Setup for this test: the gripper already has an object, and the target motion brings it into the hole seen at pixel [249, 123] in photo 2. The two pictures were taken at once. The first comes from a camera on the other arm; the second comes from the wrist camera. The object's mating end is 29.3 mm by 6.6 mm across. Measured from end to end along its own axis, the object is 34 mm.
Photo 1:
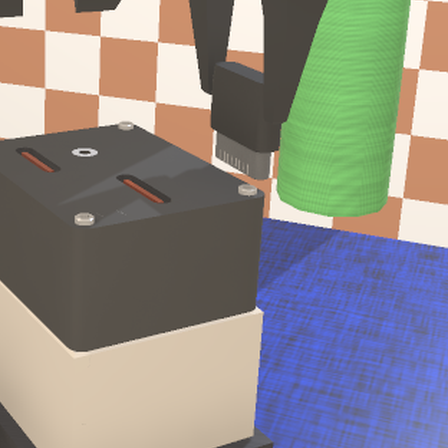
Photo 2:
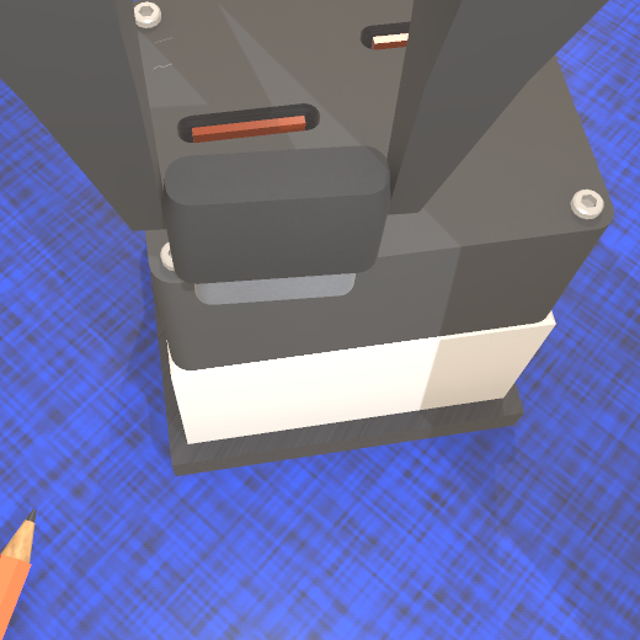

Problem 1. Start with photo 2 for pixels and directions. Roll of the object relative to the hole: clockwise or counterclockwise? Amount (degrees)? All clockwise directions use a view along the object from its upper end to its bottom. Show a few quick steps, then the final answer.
Across its bottom, its midline runs from x=196, y=290 to x=352, y=279
Matched to the hole, that would run from x=196, y=295 to x=351, y=275
So it's rolled about 4° clockwise
Answer: clockwise, 4°

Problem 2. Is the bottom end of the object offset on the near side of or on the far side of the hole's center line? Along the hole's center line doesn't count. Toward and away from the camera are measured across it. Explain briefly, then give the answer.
Photo 2: bottom at x=274, y=285, hole at x=249, y=123
Photo 1: bottom at x=241, y=166, hole at x=143, y=188
Let g be the gap along the axis, d the offset away from photo 2's camera, and s the offset to the right in photo 2
s ≈ 5.0 mm
In photo 2 it looks -29.1 mm out along the axis: 0.63 g + 0.77 d - 0.02 s = -29.1
In photo 1 it looks 9.0 mm out along the axis: 0.94 g - 0.14 d + 0.32 s = 9.0
Solving: g = 2.0 mm, d = -39.3 mm
Answer: near side
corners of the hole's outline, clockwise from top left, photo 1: x=112, y=176, x=130, y=173, x=175, y=201, x=157, y=204
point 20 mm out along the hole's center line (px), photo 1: x=145, y=131
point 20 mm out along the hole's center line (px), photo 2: x=247, y=52
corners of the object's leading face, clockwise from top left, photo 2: x=195, y=275, x=350, y=264, x=355, y=295, x=196, y=306
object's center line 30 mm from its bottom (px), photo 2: x=277, y=190
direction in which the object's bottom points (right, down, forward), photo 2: [-0.03, 0.42, 0.91]
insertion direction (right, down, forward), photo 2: [-0.03, 0.42, 0.91]
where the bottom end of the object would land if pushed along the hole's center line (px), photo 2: x=274, y=290
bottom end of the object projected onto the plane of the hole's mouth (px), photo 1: x=240, y=172

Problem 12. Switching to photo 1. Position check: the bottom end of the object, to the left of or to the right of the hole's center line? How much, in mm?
right, 33.1 mm

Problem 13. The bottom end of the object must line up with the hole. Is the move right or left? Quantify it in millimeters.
left, 33.1 mm
